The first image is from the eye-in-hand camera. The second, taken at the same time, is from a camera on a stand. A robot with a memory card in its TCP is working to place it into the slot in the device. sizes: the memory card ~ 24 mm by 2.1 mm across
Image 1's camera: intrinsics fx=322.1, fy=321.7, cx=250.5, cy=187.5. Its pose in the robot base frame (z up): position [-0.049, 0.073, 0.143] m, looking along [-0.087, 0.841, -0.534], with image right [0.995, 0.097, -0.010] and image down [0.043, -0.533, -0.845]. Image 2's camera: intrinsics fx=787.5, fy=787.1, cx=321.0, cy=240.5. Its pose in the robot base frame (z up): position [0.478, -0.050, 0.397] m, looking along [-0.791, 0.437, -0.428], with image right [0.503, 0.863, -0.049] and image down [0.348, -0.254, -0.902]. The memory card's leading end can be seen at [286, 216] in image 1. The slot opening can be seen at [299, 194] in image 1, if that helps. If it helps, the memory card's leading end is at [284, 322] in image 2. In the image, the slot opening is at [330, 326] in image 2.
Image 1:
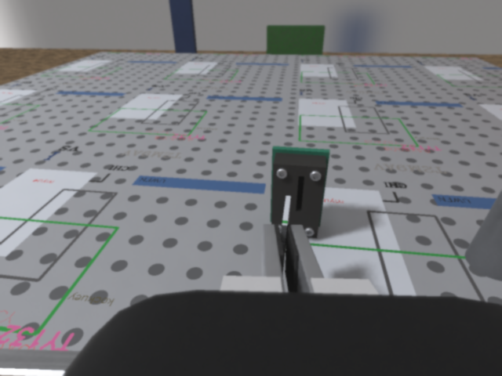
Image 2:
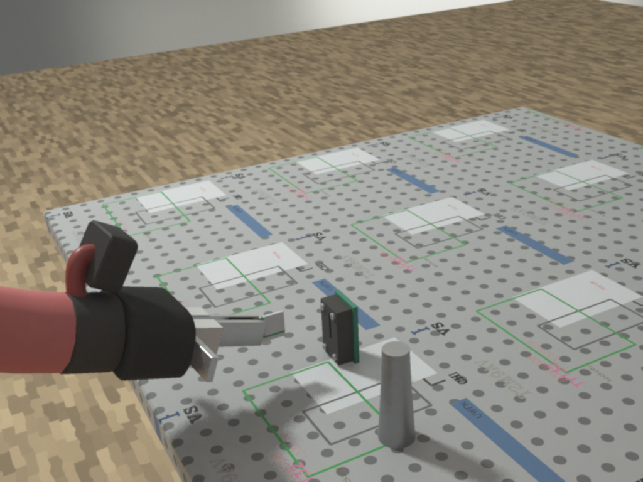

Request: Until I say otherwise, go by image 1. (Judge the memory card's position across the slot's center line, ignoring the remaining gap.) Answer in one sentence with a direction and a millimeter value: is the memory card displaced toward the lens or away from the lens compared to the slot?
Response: It is displaced 13.0 mm toward the lens.
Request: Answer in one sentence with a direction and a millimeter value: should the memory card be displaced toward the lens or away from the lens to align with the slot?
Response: It should be displaced 13.0 mm away from the lens.
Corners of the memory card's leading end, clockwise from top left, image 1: [286, 195], [290, 195], [287, 235], [283, 235]
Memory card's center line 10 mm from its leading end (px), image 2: [273, 325]
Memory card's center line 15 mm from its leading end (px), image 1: [284, 236]
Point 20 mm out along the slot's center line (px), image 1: [298, 213]
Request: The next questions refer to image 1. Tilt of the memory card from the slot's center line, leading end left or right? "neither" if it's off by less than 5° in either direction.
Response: neither
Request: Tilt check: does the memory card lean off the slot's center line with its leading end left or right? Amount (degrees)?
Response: 0°
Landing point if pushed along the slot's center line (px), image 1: [291, 175]
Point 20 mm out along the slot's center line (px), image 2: [309, 332]
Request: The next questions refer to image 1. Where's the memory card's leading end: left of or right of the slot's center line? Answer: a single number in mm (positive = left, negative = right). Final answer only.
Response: 5.9
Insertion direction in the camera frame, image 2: [0.90, -0.23, 0.38]
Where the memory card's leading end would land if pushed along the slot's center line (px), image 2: [326, 310]
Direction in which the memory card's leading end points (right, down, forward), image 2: [0.90, -0.23, 0.38]
